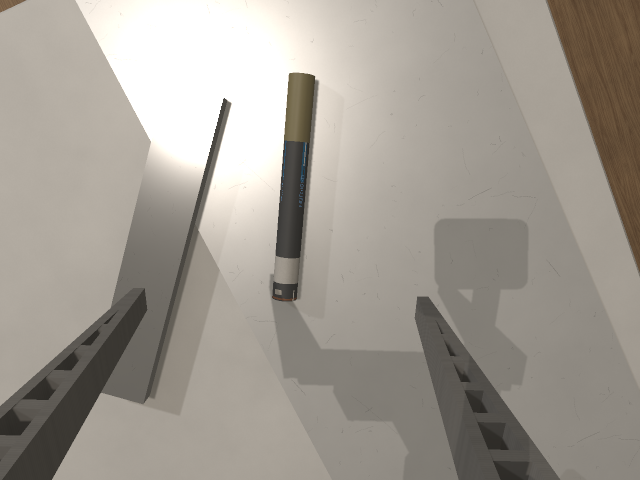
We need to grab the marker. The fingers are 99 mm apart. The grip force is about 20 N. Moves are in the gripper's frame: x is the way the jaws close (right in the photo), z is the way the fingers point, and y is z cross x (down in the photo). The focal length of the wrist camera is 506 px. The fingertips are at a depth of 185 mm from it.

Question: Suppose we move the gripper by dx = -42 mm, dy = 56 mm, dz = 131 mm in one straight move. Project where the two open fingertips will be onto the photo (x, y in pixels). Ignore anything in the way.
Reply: [157, 269] and [309, 274]

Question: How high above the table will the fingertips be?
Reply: 6 mm

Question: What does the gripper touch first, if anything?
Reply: The steel bar
